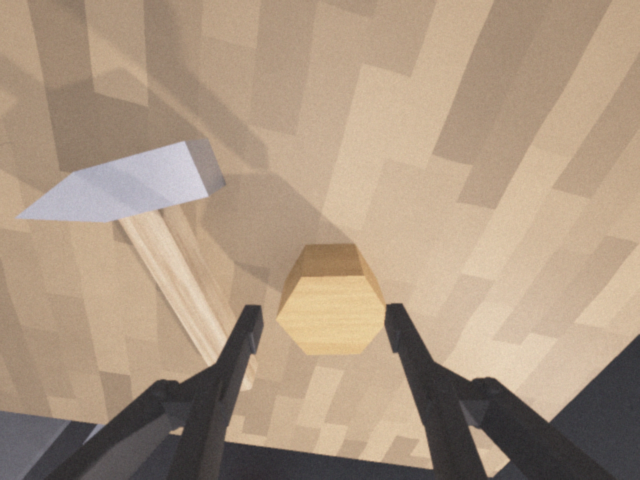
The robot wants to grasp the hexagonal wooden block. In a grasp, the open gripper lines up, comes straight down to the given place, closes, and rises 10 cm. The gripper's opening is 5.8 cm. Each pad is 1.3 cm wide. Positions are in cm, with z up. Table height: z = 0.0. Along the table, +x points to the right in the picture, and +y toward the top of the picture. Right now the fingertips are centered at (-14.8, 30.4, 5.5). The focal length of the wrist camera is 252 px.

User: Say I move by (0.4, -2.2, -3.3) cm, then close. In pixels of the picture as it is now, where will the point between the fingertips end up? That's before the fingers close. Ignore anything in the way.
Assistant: (329, 305)

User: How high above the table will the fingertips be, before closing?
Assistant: 2.2 cm

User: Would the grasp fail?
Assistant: Yes

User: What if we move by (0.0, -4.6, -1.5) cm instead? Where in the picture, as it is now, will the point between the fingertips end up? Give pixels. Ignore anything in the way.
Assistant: (322, 356)

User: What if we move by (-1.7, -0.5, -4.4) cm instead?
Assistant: (295, 273)

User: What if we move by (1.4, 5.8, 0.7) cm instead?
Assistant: (363, 200)

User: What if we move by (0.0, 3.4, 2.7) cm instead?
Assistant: (325, 289)
